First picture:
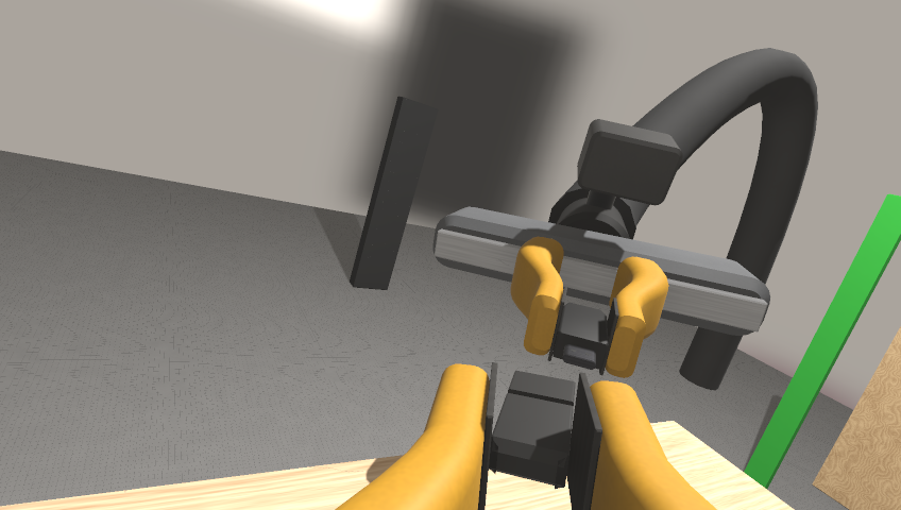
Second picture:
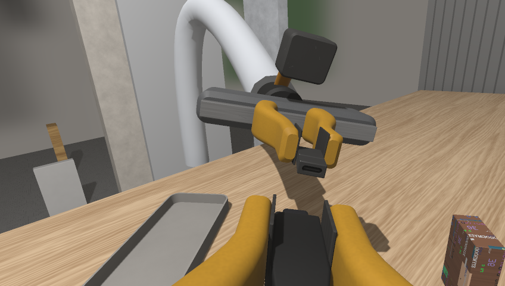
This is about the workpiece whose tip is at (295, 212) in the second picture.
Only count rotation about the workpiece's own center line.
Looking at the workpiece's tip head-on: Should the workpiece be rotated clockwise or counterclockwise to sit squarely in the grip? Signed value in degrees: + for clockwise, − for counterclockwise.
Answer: 0
